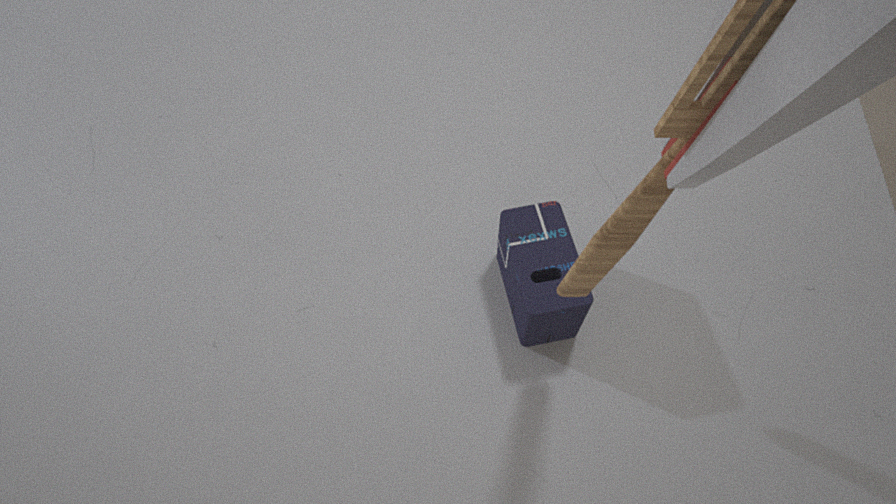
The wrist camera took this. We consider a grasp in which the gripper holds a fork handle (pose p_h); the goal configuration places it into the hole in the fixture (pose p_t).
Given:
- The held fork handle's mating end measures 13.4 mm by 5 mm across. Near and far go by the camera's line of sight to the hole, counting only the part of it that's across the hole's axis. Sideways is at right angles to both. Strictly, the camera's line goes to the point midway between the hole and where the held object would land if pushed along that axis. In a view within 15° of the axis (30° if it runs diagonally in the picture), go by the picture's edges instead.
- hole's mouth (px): (546, 275)
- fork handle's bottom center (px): (570, 293)
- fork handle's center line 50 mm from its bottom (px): (602, 254)
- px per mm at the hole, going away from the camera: 2.0
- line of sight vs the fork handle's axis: 20°
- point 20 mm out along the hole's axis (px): (552, 253)
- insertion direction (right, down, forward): [0.03, 0.48, 0.88]
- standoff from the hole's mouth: 11.2 mm
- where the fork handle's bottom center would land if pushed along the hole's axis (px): (566, 303)
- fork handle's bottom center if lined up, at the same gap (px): (549, 263)
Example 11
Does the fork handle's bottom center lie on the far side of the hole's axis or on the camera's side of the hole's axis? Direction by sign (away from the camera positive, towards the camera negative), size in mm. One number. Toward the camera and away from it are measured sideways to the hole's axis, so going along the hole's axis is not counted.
-10.2
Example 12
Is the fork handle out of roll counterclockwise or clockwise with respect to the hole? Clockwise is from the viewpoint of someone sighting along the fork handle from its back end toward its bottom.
clockwise
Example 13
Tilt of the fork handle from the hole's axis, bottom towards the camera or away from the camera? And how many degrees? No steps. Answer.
away, 8°
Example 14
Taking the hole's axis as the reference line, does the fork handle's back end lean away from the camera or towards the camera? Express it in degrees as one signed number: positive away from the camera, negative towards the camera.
-8
